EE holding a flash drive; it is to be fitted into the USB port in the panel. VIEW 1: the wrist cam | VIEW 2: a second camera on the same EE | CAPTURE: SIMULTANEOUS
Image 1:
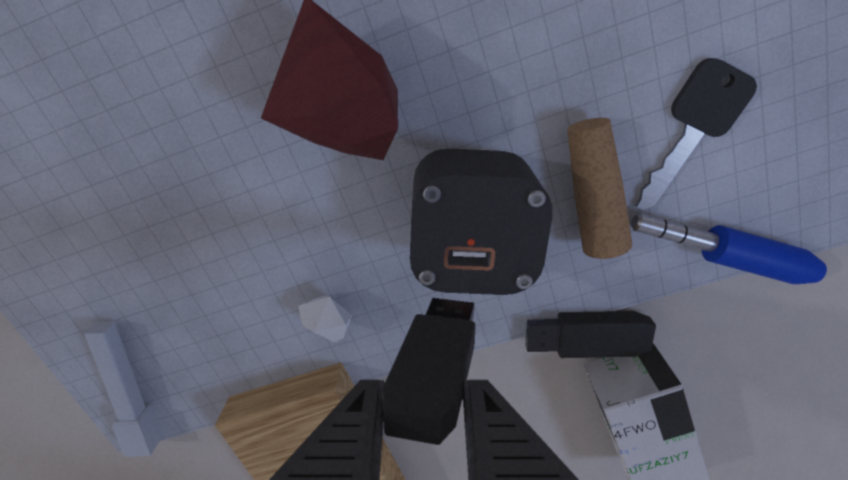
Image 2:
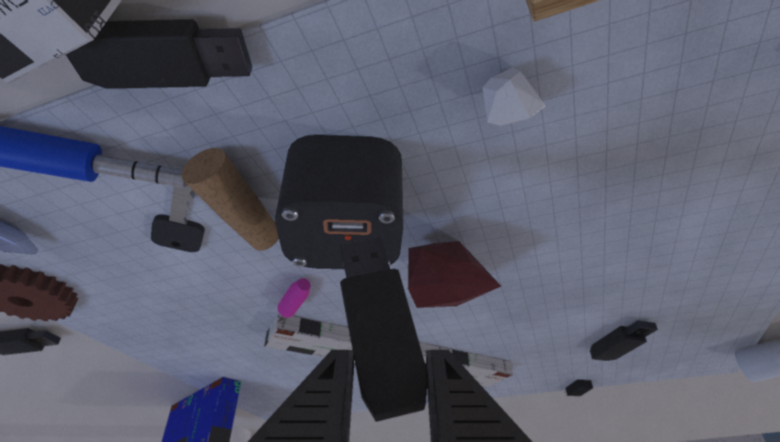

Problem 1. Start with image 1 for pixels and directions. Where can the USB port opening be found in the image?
(469, 258)
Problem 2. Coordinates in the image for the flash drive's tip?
(453, 306)
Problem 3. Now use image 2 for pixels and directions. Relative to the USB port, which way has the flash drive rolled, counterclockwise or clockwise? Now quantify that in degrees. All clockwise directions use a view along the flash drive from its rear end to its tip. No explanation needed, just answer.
3° counterclockwise
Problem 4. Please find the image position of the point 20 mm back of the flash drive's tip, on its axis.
(375, 307)
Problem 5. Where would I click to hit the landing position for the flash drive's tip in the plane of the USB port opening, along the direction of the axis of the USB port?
(362, 209)
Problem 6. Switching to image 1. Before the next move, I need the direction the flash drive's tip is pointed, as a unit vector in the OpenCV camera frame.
[0.23, -0.40, 0.89]
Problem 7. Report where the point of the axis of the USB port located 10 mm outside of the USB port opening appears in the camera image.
(472, 274)
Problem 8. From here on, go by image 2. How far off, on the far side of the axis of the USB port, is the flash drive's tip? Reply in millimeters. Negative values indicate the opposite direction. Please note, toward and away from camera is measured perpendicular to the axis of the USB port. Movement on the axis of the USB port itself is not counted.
-9.1
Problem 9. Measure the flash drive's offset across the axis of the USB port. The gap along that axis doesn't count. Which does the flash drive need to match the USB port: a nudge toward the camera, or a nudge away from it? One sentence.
It needs a nudge away from the camera.
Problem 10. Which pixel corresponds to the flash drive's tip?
(361, 244)
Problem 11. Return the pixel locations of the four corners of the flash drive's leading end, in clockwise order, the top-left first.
(339, 244), (381, 236), (382, 245), (341, 253)
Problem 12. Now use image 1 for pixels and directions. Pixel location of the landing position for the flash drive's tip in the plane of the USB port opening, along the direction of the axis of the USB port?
(450, 283)
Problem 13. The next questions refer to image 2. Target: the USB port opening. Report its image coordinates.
(347, 227)
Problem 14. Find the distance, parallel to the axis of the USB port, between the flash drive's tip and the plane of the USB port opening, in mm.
12.7 mm
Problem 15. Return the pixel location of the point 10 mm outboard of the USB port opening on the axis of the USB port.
(345, 253)
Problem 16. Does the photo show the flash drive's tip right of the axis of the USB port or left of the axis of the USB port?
Right
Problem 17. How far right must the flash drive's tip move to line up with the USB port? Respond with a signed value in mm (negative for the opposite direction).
-4.4
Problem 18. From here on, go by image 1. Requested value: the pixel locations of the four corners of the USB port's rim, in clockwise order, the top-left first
(448, 249), (491, 251), (489, 266), (447, 265)
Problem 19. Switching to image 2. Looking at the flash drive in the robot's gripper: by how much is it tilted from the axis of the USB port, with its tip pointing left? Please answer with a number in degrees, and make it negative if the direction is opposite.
+13
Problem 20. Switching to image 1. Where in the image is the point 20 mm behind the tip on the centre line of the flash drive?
(438, 348)
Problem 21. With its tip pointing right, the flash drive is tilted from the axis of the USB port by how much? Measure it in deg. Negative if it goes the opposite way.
+13
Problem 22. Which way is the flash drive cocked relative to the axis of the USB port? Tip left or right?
Right
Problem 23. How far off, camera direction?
7.7 mm too far from the camera.
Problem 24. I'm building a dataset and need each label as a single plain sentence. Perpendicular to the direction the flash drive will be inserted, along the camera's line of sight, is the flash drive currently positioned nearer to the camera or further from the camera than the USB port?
It is positioned further from the camera.
